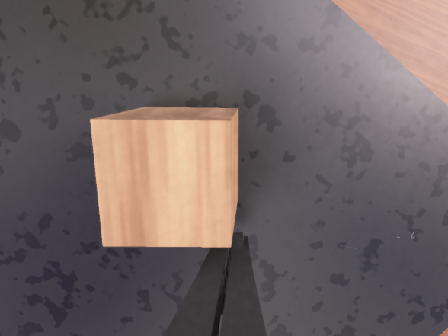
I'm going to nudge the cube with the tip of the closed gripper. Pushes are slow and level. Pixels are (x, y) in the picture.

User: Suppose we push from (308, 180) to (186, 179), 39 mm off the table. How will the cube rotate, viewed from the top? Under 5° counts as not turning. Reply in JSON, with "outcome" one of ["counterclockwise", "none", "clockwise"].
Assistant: {"outcome": "none"}

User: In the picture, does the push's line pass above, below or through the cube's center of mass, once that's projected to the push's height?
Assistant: Through it

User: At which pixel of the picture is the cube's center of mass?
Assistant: (181, 166)
